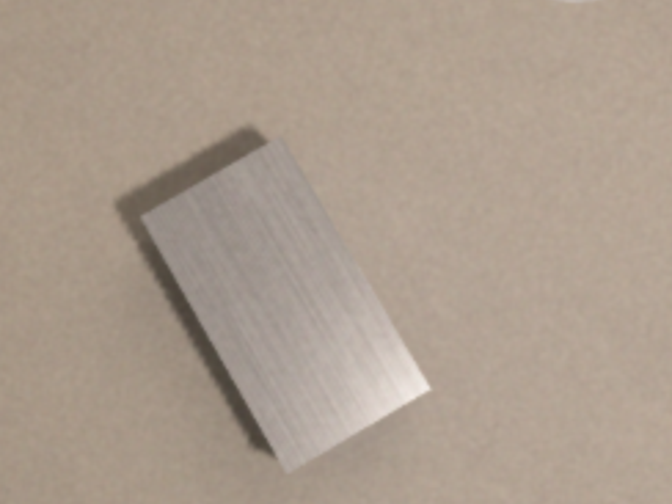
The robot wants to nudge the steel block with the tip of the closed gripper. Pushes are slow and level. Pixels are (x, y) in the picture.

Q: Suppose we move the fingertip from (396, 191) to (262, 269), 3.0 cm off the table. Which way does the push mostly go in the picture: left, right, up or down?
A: left

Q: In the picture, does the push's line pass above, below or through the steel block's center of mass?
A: Above it

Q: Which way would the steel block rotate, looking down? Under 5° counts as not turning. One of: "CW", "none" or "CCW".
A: CCW
